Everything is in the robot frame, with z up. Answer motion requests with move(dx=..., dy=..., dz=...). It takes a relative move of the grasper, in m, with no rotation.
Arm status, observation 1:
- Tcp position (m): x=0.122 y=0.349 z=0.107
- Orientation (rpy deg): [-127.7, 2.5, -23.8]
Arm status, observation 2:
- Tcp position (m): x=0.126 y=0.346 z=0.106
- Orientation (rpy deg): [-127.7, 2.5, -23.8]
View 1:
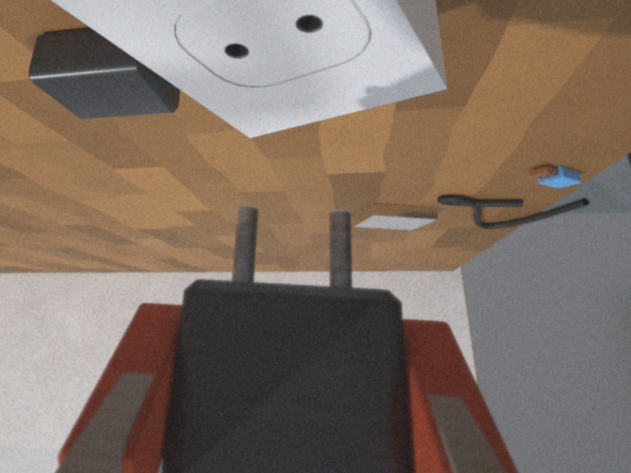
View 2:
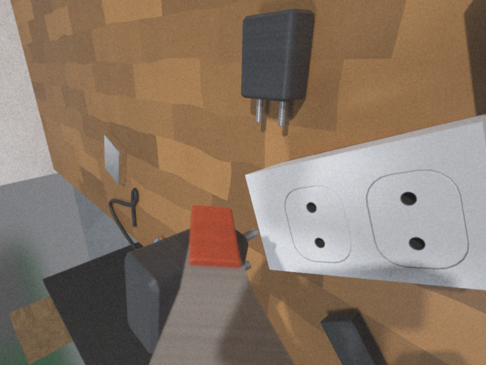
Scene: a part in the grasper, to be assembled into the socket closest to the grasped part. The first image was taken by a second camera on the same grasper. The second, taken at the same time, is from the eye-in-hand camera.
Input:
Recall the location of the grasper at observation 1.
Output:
x=0.122 y=0.349 z=0.107
